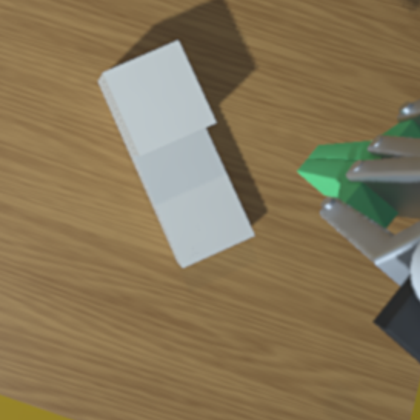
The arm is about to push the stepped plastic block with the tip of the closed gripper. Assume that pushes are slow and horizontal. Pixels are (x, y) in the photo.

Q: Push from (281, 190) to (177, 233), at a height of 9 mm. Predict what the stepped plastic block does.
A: It slides, and turns clockwise by about 35° (seen from above).
